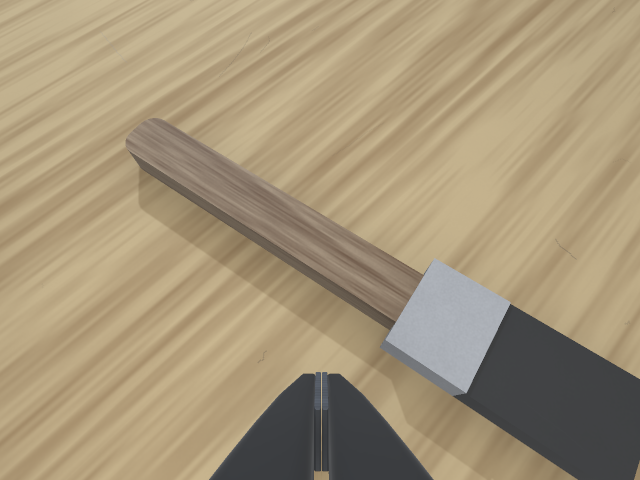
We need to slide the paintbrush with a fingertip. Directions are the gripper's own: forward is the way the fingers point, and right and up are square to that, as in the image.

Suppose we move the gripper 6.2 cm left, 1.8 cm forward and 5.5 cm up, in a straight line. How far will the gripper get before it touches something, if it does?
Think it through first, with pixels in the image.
Path of the gripper's tip: (321, 397) to (131, 208)
Height above the table: 0.8 cm to 1.8 cm
Nothing is in the way.
Answer: All the way
